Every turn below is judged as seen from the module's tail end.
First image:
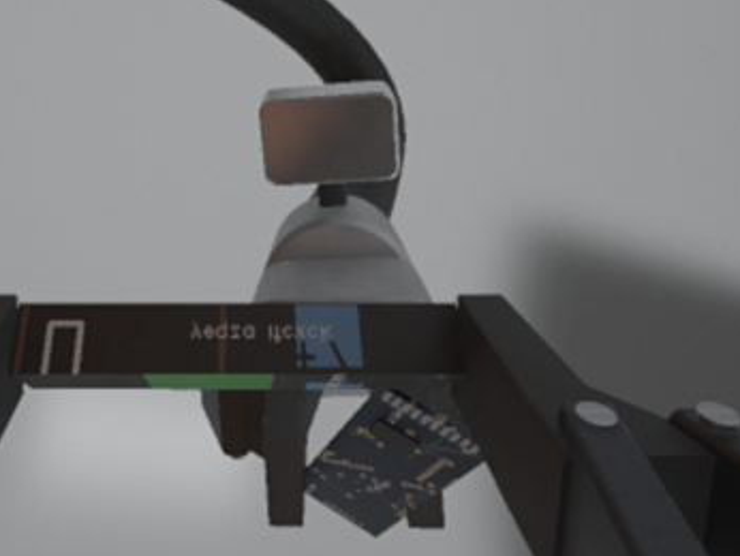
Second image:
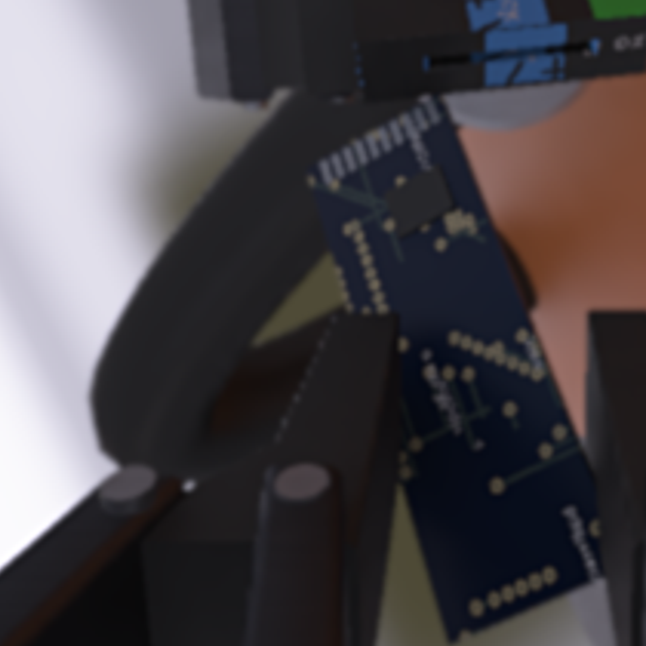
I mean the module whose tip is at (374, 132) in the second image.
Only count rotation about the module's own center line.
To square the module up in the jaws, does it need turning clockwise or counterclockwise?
clockwise
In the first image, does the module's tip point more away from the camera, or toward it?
toward
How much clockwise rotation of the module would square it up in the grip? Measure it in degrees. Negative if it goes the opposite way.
24.7
